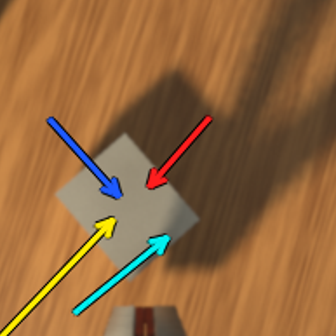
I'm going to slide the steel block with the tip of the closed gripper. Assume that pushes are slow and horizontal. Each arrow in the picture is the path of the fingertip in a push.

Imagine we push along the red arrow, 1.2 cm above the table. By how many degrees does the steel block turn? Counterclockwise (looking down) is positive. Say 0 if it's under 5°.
0
